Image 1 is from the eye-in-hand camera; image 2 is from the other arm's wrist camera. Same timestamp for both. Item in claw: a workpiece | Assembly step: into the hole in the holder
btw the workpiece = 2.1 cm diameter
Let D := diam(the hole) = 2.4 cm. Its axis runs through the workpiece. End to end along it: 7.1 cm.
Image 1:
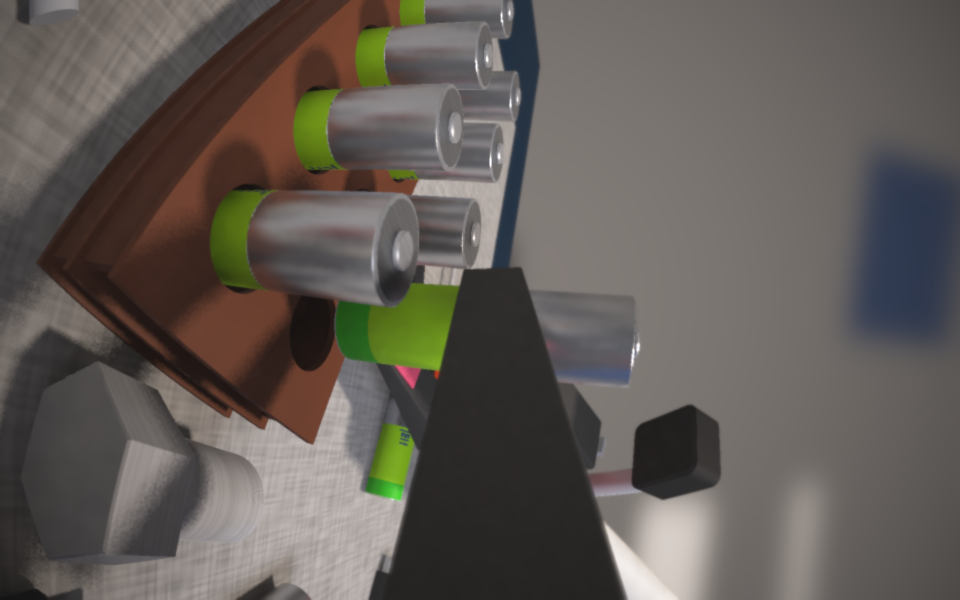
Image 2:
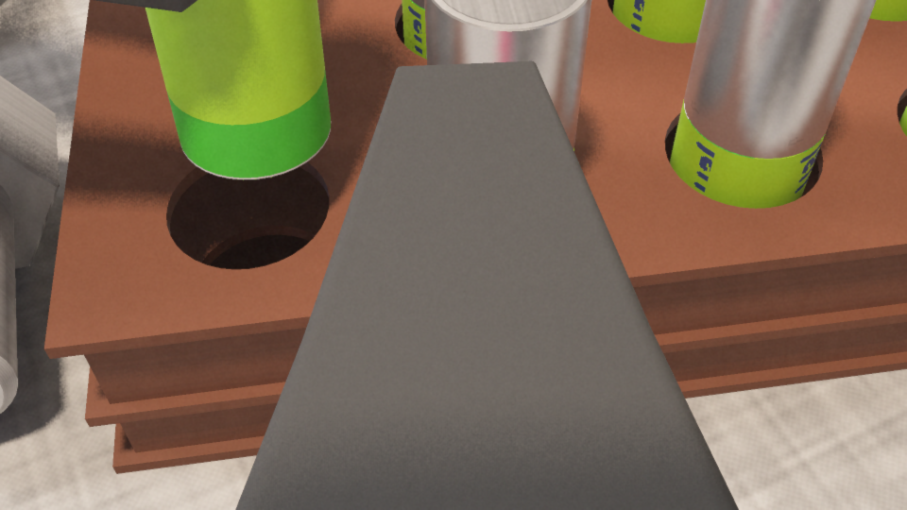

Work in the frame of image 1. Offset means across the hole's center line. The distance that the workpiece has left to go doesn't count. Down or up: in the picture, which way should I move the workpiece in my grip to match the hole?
down

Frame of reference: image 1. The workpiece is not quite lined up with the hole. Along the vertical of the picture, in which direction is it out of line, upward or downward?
Upward

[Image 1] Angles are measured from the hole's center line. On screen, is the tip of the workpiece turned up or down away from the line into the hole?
down

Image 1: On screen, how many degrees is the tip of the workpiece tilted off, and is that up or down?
3°, down

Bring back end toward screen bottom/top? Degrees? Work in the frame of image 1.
Toward screen bottom, 3°

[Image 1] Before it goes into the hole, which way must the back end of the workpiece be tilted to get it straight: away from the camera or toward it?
The back end must be tilted 3° away from the camera.

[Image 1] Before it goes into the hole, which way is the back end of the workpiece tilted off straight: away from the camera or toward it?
The back end is tilted 3° toward the camera.

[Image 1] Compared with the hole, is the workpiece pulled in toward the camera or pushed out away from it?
Pulled in

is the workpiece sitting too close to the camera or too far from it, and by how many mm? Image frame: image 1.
too close to the camera, 0.9 mm
